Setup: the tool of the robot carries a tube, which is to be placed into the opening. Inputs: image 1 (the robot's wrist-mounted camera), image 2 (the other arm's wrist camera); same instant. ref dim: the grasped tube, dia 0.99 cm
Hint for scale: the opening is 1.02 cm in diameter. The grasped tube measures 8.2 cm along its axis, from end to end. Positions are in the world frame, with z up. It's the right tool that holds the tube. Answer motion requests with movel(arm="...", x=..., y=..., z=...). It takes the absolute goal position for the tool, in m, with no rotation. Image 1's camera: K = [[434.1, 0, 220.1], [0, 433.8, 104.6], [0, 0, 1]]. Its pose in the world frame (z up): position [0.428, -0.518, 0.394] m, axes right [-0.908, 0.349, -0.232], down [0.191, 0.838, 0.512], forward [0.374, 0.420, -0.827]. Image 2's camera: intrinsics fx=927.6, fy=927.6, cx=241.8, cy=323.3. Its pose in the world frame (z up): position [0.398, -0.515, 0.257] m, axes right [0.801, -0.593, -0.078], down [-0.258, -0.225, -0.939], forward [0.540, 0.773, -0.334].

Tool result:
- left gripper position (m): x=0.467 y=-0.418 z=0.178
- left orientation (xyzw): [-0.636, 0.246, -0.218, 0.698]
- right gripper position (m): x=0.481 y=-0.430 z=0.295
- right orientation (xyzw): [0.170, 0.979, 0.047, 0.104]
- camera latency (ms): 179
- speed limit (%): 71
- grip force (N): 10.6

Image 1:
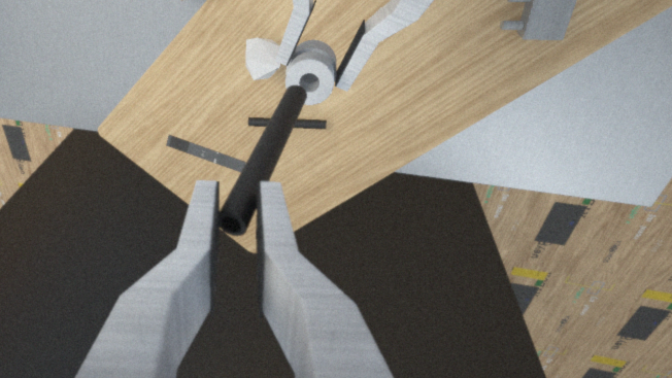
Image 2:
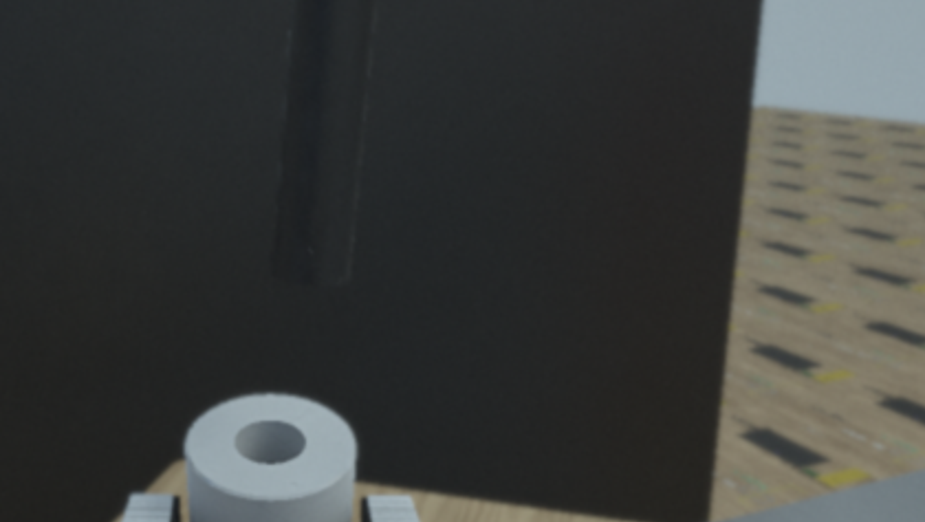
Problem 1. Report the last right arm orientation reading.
[0.170, 0.979, 0.047, 0.104]
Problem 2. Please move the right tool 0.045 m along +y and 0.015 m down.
movel(arm="right", x=0.481, y=-0.385, z=0.280)
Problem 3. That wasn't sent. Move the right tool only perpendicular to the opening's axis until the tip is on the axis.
movel(arm="right", x=0.477, y=-0.427, z=0.295)
